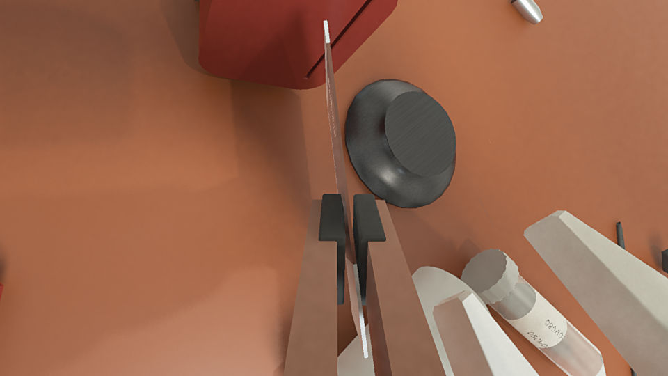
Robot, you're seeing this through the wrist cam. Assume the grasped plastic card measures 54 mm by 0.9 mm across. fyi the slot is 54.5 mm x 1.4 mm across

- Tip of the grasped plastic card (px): [326, 67]
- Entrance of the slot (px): [334, 43]
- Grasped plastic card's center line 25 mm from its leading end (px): [335, 138]
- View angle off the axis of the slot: 58°
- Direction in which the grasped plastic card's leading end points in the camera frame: [-0.12, -0.98, 0.13]
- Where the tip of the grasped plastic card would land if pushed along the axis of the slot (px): [325, 39]
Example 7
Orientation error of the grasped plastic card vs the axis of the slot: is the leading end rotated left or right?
Left
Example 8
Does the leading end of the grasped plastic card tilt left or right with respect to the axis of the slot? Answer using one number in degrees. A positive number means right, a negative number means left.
-4
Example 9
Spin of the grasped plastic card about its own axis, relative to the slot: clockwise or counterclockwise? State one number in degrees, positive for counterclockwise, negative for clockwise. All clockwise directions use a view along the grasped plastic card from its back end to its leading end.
26
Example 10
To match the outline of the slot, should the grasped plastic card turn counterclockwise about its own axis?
No
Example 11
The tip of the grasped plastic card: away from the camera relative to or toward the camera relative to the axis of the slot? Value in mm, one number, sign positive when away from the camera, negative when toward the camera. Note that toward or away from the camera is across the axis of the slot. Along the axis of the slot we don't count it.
-3
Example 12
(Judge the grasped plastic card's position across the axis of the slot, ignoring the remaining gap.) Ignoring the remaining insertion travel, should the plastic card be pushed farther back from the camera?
Yes.
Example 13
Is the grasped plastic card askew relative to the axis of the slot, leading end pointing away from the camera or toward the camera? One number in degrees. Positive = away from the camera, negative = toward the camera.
-3
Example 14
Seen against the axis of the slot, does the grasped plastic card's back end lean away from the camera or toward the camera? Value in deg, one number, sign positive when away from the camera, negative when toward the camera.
3
